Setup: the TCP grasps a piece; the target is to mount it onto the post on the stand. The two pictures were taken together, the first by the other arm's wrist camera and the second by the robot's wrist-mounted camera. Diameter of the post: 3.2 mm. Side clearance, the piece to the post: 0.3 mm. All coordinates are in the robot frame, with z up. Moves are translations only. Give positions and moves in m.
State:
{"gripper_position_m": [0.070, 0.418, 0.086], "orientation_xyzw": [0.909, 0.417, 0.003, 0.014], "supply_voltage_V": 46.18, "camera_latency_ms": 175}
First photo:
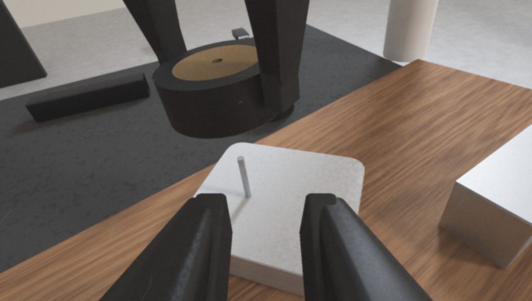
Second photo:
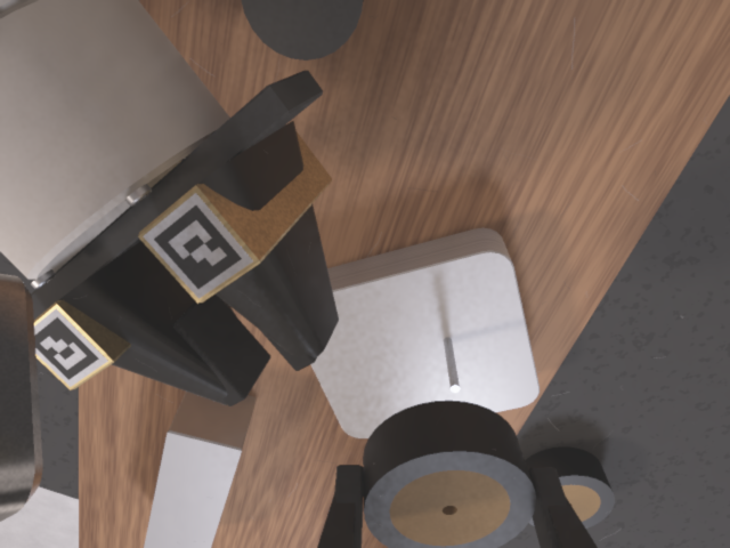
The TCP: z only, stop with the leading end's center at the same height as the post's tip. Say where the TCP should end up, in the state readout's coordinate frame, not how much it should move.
[0.070, 0.418, 0.052]
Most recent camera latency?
175 ms
